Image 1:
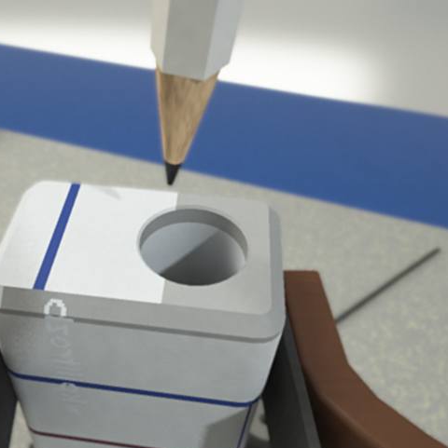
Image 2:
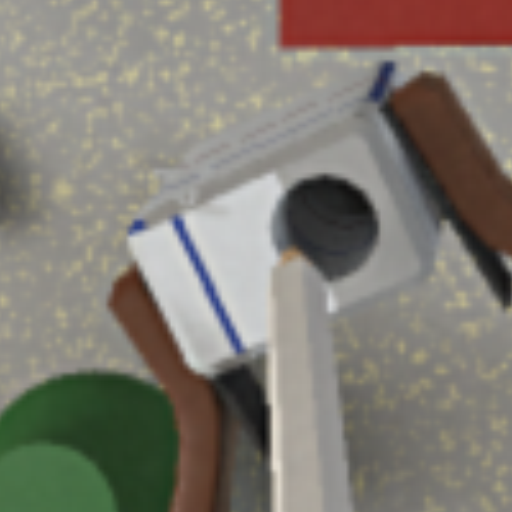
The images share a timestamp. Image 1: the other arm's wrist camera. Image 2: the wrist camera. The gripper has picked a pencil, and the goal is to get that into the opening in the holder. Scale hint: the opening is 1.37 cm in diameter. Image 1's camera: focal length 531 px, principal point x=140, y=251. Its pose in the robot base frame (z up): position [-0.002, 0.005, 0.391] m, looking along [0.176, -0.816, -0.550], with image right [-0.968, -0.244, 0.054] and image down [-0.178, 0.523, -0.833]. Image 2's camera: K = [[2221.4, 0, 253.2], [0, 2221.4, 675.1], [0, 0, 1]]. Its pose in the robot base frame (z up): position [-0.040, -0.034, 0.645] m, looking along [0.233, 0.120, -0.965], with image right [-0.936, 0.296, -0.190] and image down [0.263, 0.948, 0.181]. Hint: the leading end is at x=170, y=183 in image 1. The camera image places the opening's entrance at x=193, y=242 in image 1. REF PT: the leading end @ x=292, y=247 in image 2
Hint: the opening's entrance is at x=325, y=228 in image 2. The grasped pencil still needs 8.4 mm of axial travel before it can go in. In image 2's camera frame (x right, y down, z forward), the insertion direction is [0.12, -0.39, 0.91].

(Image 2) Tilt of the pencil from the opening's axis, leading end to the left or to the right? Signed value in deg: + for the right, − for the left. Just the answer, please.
-7
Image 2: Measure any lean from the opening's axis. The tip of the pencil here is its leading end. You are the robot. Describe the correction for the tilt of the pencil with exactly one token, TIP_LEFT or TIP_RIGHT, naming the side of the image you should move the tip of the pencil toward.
TIP_RIGHT
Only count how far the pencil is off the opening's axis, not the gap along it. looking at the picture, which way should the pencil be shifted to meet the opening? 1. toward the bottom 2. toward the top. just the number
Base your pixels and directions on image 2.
2
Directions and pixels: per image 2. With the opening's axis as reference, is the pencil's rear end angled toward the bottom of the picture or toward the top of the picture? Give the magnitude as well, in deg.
Down, 4°
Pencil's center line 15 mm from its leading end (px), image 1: x=187, y=71
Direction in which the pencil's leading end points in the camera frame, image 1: [-0.06, 0.59, 0.80]
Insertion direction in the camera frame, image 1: [0.00, 0.69, 0.72]
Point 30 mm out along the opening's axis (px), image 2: x=302, y=282
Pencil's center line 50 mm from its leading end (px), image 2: x=302, y=382
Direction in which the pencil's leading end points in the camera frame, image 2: [-0.01, -0.46, 0.89]
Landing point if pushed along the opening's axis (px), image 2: x=298, y=233
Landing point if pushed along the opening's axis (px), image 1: x=167, y=235
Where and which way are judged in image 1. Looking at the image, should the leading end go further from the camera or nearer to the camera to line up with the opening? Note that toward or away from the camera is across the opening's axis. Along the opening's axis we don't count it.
Nearer
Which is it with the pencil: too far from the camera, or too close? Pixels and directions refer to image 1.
Too far from the camera, 1.0 mm.
